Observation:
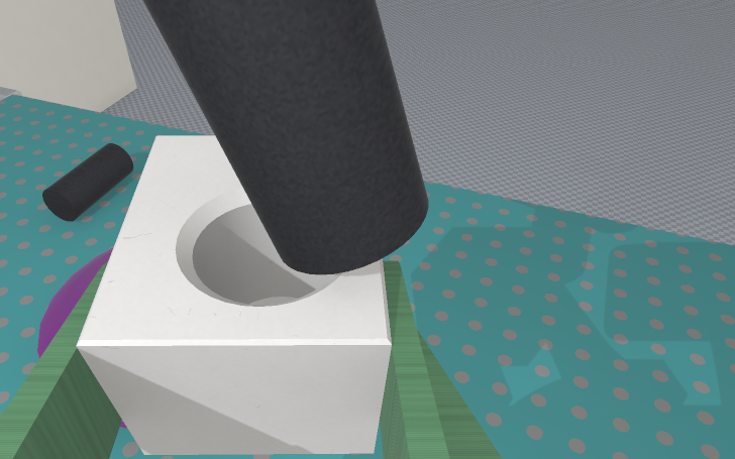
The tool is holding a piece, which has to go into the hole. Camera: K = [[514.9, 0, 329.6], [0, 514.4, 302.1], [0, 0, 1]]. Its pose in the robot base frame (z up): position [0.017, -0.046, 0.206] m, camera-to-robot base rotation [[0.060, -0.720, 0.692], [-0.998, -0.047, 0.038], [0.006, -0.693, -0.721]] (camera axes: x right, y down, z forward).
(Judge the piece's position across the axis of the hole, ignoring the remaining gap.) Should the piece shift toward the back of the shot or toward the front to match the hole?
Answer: Toward the back

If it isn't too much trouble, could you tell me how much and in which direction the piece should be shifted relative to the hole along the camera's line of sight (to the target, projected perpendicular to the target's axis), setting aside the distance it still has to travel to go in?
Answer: 1.9 mm away from the camera

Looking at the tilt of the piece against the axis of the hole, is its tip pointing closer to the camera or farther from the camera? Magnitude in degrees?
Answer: 8° closer

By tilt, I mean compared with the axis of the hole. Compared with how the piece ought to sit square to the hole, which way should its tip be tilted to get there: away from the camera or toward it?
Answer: Away from the camera

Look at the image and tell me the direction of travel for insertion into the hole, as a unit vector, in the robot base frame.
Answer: [0.06, 0.00, -1.00]

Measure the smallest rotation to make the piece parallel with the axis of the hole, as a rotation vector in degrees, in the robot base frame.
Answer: [21, -6, 1]

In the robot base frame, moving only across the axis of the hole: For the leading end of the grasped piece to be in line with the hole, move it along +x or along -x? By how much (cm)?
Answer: 0.05 cm +x

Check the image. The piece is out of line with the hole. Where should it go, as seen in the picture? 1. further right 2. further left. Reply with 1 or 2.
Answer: 2

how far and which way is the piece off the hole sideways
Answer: 12.1 mm right

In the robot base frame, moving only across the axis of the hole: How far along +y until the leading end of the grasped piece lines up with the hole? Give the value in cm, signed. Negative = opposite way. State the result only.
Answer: +1.22
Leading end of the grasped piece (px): (350, 220)
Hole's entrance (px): (266, 238)
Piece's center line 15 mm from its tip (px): (311, 122)
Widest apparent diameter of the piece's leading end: 159 px
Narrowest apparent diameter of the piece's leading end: 85 px
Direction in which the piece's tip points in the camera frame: [0.34, 0.69, 0.63]
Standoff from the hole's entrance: 0.46 cm
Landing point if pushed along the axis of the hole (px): (349, 245)
